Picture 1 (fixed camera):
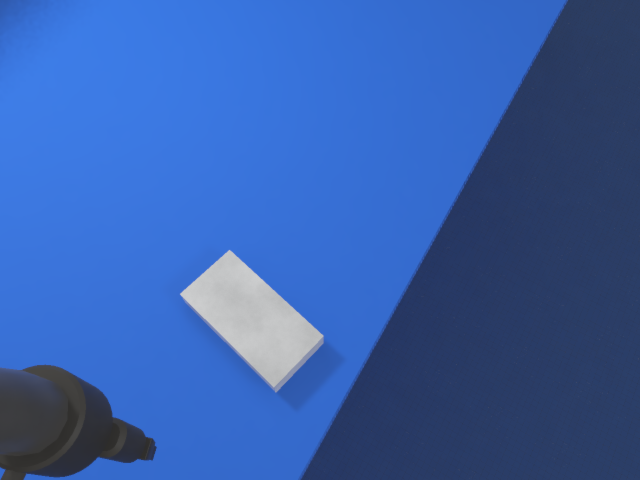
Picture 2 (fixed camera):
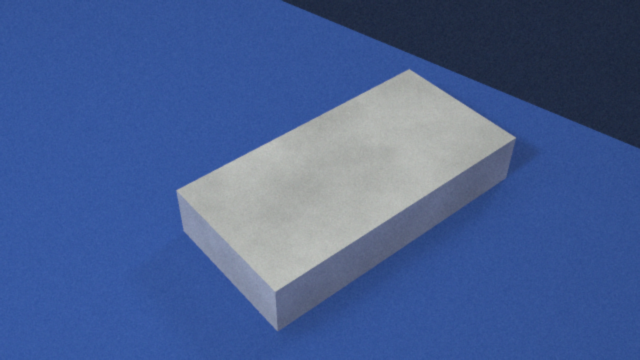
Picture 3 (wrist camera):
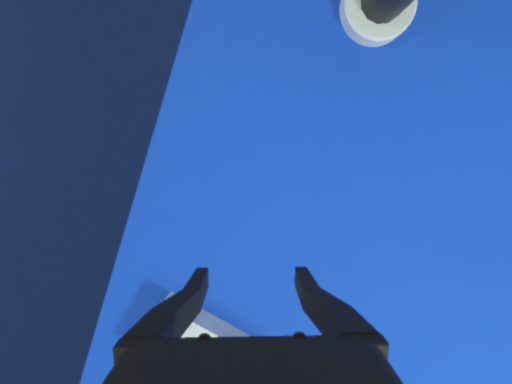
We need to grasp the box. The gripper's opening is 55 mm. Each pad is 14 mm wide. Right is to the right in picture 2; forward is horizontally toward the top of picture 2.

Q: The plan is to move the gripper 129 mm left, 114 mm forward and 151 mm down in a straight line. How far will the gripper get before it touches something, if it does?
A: All the way
